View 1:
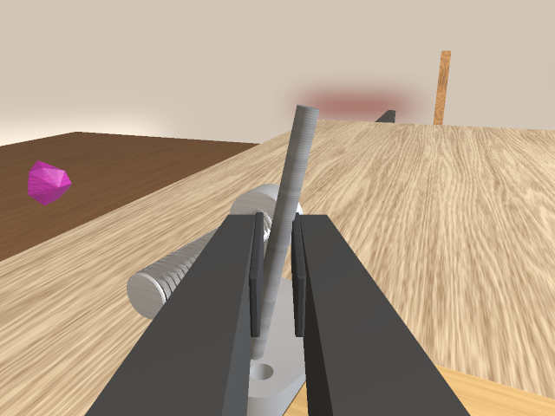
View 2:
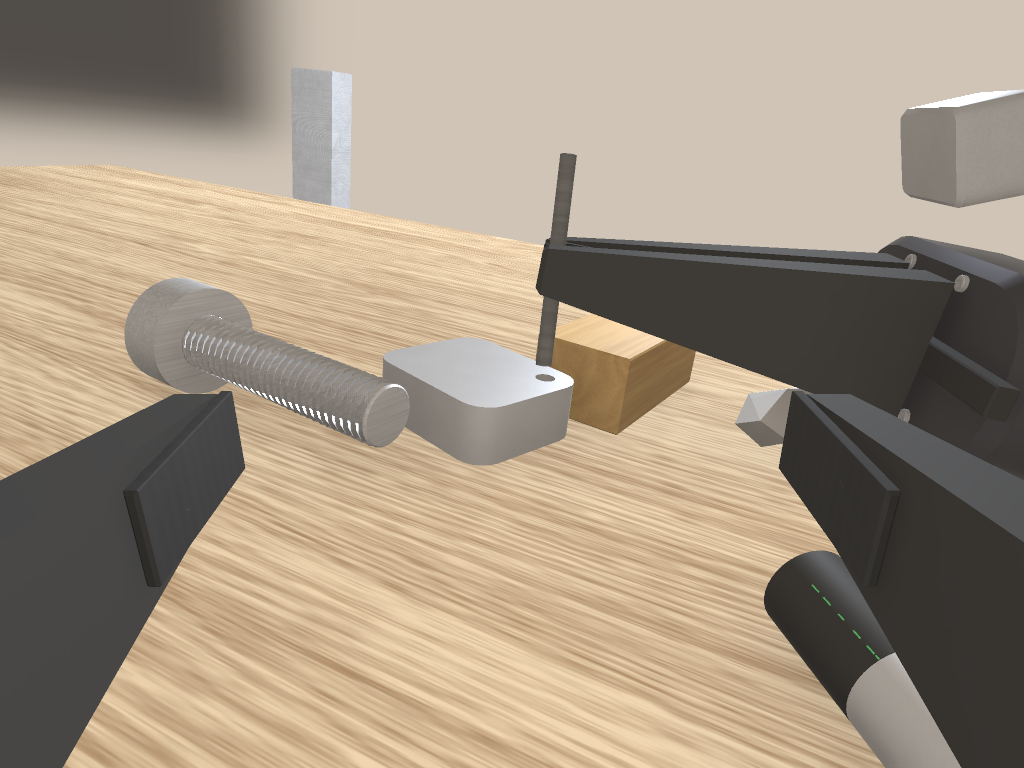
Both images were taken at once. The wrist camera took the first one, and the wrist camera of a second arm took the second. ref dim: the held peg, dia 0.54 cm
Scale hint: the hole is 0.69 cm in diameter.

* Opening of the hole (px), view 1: (261, 371)
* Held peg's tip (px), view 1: (253, 353)
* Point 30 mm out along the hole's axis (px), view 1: (259, 276)
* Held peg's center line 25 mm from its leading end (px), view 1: (271, 275)
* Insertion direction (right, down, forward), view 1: [0.00, 0.95, 0.32]
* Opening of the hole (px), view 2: (545, 377)
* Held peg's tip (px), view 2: (543, 365)
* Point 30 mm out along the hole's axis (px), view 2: (556, 293)
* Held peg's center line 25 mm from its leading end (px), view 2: (552, 291)
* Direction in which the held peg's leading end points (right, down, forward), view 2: [-0.11, 0.98, 0.17]
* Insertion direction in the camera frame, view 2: [-0.10, 0.92, 0.37]
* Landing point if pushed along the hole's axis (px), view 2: (541, 379)
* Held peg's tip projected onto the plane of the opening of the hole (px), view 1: (254, 369)

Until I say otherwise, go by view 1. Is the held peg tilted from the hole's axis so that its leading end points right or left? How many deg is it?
11.6° left

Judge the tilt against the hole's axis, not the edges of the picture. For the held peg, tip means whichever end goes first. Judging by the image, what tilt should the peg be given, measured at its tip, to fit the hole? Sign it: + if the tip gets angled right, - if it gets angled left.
11.6°

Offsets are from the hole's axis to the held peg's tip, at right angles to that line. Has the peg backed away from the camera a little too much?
Yes

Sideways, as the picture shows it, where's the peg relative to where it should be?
Too far left

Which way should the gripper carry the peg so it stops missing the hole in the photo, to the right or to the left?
It should carry it to the right.

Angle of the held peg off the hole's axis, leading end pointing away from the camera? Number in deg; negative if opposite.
-0.1
